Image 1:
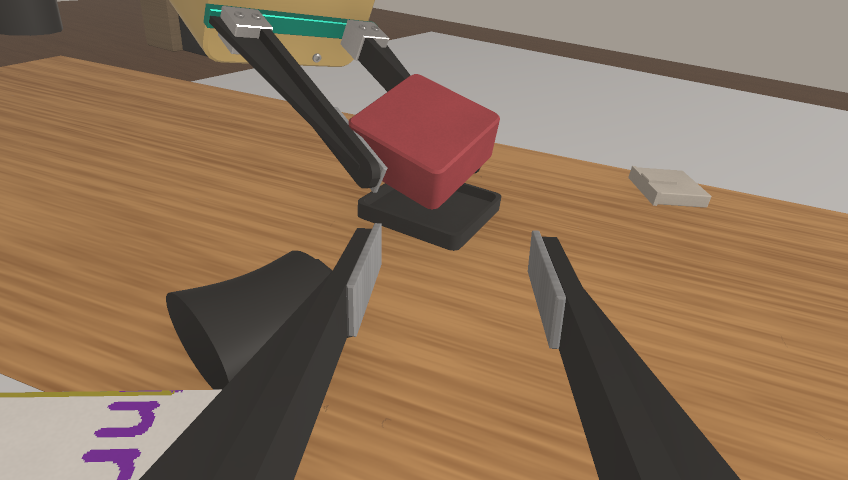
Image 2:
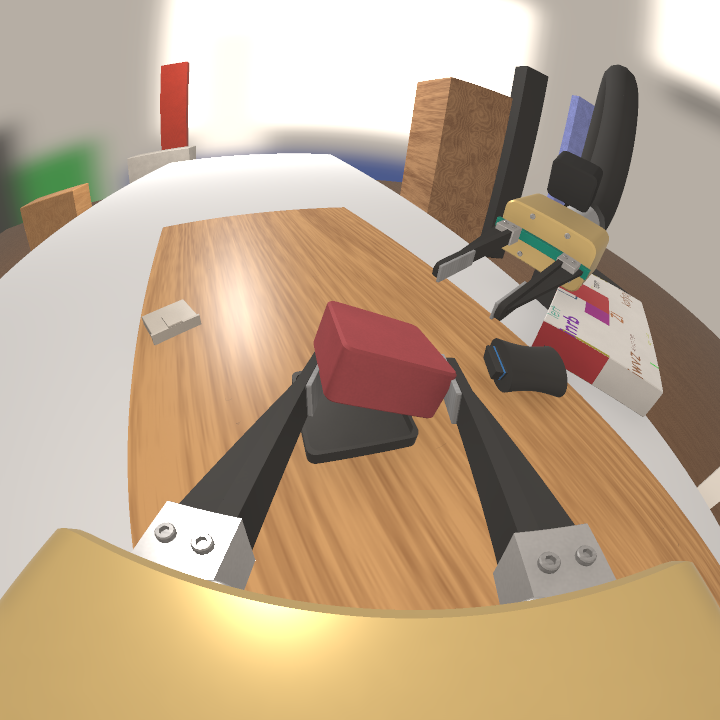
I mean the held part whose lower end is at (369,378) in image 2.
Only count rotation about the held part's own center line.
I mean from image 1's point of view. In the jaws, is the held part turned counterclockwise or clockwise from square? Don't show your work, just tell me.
counterclockwise

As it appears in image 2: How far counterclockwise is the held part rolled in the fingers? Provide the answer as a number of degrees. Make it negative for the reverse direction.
18

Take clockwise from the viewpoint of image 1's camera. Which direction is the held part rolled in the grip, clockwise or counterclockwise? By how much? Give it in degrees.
counterclockwise, 18°
